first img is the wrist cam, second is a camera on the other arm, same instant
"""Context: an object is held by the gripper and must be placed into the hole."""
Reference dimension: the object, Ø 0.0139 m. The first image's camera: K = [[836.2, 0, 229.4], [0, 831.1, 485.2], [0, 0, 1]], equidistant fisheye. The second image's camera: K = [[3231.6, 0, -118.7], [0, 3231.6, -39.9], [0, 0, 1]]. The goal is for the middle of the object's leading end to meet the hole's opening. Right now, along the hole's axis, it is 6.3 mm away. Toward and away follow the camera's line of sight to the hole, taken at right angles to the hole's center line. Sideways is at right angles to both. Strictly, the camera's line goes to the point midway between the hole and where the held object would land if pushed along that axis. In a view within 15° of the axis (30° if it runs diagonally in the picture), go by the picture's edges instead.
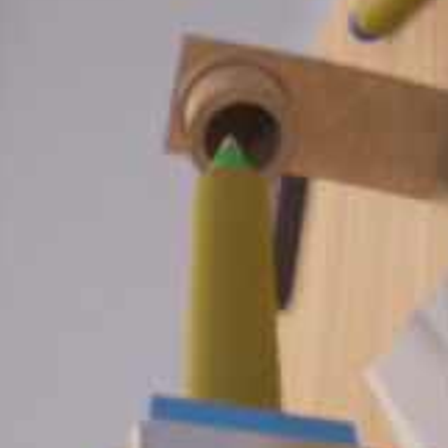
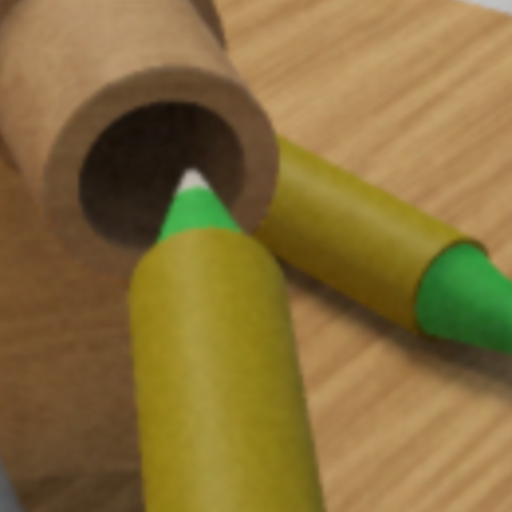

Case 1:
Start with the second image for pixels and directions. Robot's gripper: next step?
Tilt the object's tail end 10.6° right and 6.6° away from the camera, pivoting on its leading end. Shift the object 2 mm left and 2 mm away from the camera. Then guide it straight in.
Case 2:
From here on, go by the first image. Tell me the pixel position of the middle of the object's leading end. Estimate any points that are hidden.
(230, 139)
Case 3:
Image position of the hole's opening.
(242, 139)
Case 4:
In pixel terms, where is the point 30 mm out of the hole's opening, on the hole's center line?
(252, 179)
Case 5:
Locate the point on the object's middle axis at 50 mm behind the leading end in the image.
(230, 281)
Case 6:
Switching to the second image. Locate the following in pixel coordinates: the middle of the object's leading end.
(192, 177)
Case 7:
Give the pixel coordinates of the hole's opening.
(162, 179)
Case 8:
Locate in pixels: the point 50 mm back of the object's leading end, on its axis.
(228, 454)
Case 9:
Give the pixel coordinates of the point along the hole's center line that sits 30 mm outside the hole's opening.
(252, 330)
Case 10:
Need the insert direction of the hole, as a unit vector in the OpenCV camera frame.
[-0.19, -0.38, 0.90]
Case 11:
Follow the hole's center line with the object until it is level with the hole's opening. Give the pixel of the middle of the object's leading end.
(174, 148)
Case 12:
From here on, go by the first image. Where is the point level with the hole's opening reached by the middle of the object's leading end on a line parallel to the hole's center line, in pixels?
(228, 132)
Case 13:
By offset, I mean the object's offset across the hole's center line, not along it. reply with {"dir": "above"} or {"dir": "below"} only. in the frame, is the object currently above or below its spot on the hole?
{"dir": "above"}
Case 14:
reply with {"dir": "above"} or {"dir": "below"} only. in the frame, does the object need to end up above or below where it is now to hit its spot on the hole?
{"dir": "below"}
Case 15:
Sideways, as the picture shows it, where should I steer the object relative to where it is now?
Further right
